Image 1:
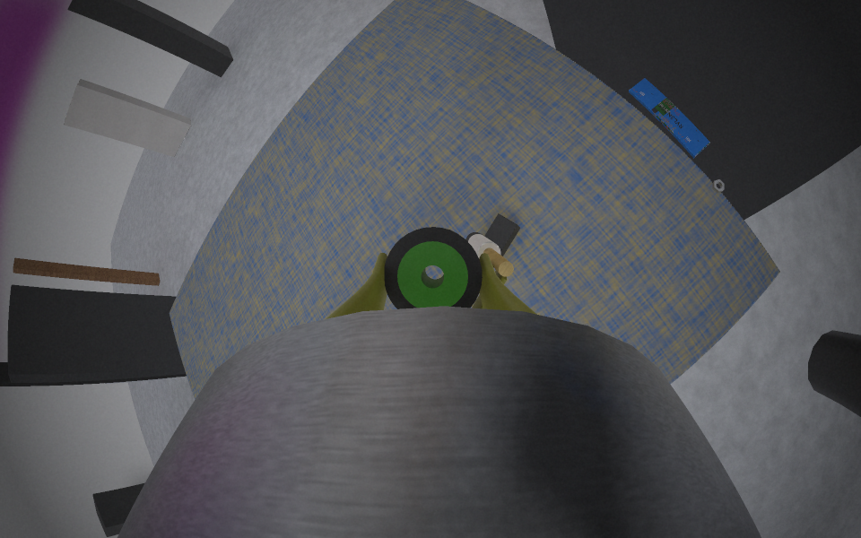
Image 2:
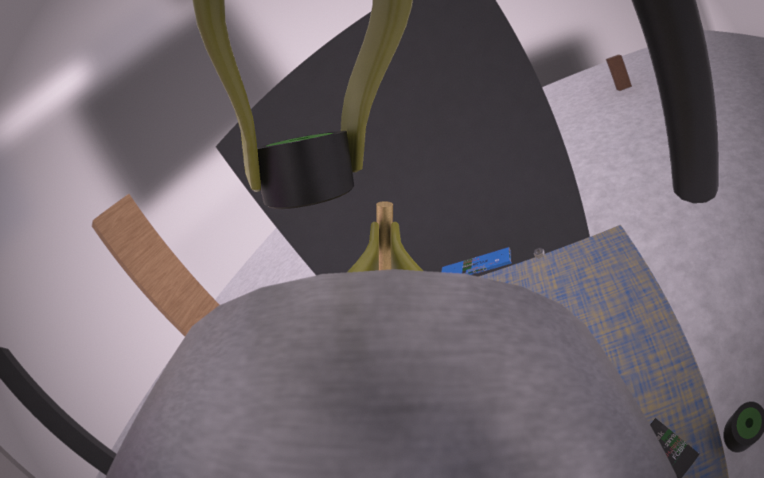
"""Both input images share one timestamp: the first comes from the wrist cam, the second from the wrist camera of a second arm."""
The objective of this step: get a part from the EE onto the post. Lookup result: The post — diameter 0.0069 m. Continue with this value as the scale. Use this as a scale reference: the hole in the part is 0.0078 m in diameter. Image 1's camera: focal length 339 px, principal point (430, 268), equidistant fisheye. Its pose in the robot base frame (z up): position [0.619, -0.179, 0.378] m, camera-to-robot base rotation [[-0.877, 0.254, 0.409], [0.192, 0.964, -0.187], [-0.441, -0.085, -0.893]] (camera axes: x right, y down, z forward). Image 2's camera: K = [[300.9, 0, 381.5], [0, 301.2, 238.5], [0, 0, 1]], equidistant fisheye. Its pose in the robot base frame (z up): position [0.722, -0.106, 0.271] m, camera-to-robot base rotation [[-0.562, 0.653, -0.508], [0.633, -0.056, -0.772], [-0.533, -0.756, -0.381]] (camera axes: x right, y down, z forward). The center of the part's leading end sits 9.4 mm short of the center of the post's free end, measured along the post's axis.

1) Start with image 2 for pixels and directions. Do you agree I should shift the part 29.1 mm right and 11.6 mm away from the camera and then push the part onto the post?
No. Tilt the part's back end 6° right and 3° towards the camera, pivoting on its leading end. Then make that move, and push it straight on.
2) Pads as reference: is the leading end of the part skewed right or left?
right
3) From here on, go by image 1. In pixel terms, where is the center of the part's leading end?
(435, 269)
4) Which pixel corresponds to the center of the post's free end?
(506, 269)
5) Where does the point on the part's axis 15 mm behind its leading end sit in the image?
(433, 274)
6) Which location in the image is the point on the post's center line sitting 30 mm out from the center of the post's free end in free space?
(526, 287)
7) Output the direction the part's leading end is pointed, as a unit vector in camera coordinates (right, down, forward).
[0.06, -0.12, 0.99]
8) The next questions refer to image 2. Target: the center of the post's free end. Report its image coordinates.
(384, 204)
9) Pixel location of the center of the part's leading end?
(309, 194)
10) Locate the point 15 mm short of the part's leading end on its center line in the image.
(301, 153)
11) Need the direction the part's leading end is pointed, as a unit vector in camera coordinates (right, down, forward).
[0.11, 0.91, 0.40]
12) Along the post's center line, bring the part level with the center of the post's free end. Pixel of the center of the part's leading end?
(311, 218)
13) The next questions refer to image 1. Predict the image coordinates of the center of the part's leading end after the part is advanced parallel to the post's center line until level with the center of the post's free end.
(434, 264)
